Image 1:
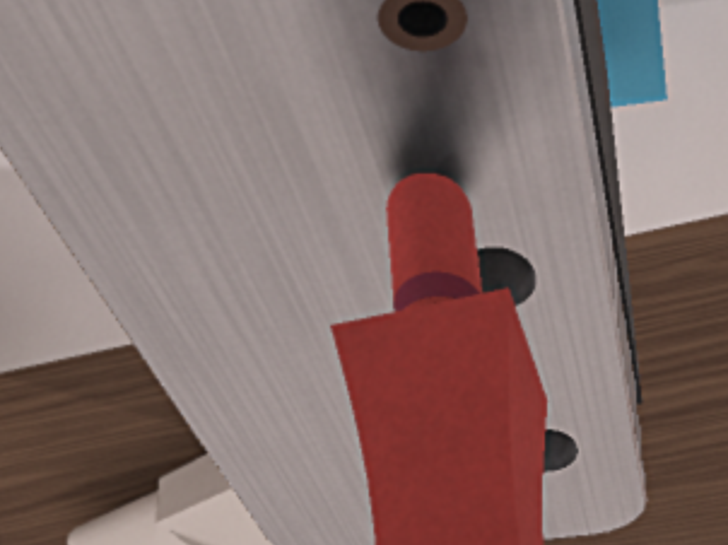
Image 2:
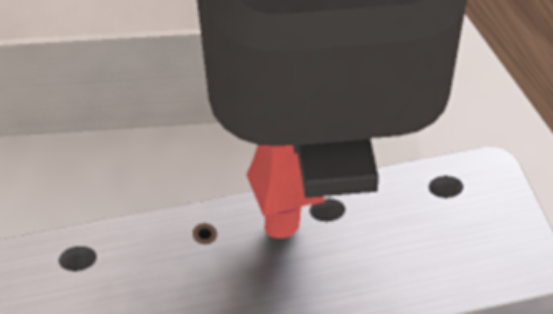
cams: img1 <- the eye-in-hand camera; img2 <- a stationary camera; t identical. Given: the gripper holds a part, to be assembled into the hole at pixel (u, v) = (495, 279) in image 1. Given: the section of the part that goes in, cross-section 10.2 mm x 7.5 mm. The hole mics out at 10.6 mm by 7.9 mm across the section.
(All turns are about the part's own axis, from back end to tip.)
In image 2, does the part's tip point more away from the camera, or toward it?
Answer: Away

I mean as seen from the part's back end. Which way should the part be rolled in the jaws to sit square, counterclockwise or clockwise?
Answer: Clockwise
